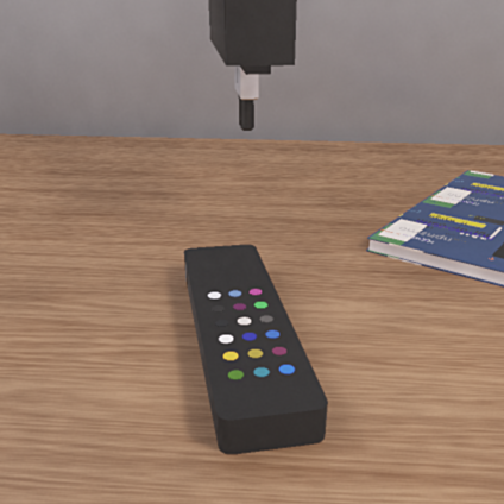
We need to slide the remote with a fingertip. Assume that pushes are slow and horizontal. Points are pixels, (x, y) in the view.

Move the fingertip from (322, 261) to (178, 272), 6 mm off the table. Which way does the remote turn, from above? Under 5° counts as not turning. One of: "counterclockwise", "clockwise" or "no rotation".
counterclockwise
